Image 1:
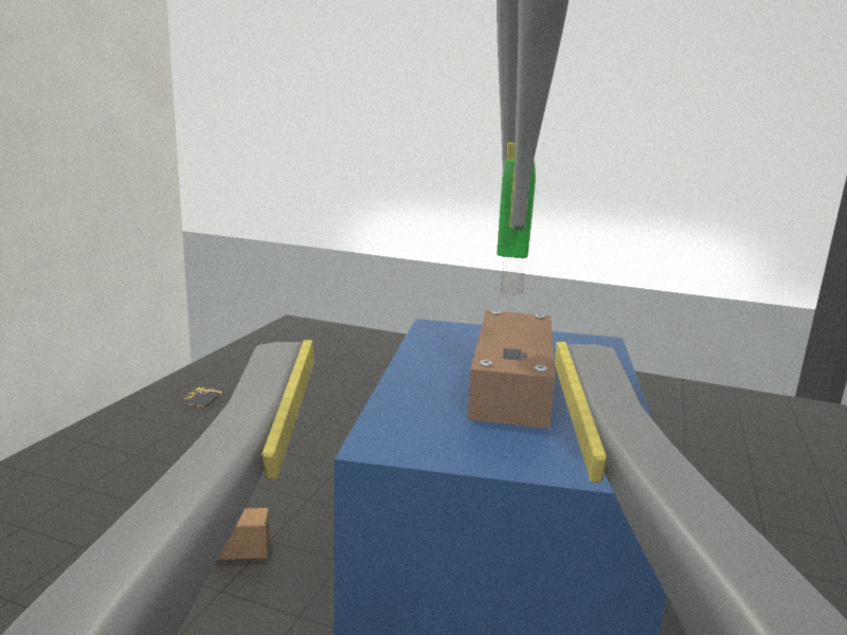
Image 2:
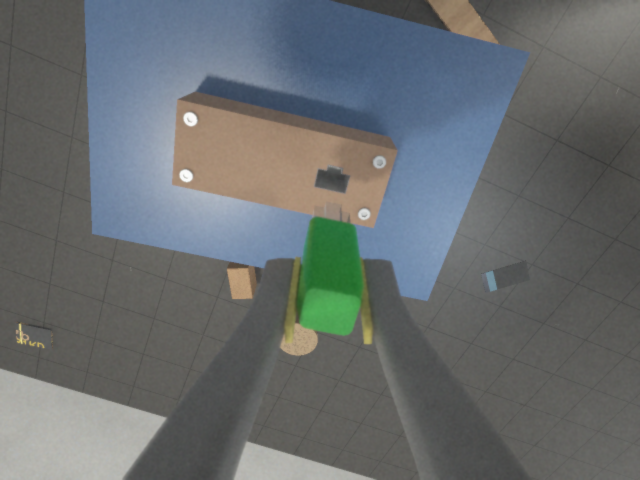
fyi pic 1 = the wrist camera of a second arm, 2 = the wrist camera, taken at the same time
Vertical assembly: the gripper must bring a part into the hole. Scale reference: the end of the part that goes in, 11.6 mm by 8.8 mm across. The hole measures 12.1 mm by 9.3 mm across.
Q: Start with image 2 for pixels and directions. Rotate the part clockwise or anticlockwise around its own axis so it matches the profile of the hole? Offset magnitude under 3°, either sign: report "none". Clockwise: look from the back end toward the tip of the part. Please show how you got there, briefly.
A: Across its tip, its midline runs from (312, 214) to (347, 221)
Matched to the hole, that would run from (312, 214) to (347, 221)
So it's rolled about 0°
Answer: none
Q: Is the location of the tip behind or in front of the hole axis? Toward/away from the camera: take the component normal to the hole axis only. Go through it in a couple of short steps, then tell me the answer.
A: Image 2: tip at (329, 217), hole at (331, 181)
Image 1: tip at (509, 290), hole at (512, 354)
Let g be the gap along the axis, d the offset away from image 2's camera, and s the offset to the right in image 2
s ≈ -0.8 mm
In image 2 it looks 11.9 mm out along the axis: 0.32 g + 0.95 d + 0.01 s = 11.9
In image 1 it looks 25.5 mm out along the axis: 0.94 g - 0.08 d - 0.34 s = 25.5
Solving: g = 27.1 mm, d = 3.4 mm
Answer: behind
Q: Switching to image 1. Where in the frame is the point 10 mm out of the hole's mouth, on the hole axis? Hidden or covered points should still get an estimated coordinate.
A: (514, 331)
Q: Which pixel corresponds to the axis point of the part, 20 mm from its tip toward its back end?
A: (513, 241)
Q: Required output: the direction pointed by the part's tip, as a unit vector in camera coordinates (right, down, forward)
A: [-0.04, 0.95, 0.30]
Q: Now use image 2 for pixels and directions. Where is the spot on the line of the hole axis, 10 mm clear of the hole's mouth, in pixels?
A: (332, 190)
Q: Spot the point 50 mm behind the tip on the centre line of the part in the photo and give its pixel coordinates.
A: (329, 308)
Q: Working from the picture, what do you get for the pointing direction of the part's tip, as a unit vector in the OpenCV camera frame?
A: [0.02, -0.45, 0.89]
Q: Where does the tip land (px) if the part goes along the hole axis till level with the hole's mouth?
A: (329, 189)
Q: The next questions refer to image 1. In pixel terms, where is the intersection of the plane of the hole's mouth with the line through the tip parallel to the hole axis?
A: (504, 353)
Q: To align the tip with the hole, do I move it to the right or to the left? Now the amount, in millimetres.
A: right, 3.5 mm
